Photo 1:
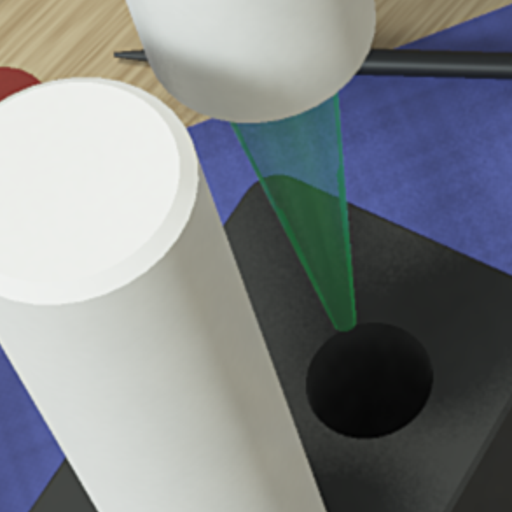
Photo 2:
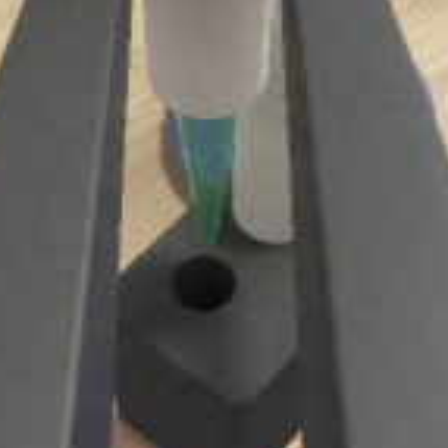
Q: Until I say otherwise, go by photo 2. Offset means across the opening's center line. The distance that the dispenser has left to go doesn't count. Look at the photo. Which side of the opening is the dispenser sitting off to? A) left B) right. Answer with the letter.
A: B

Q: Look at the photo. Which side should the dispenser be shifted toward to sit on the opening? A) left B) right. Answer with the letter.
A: A

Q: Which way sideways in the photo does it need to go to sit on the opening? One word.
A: left
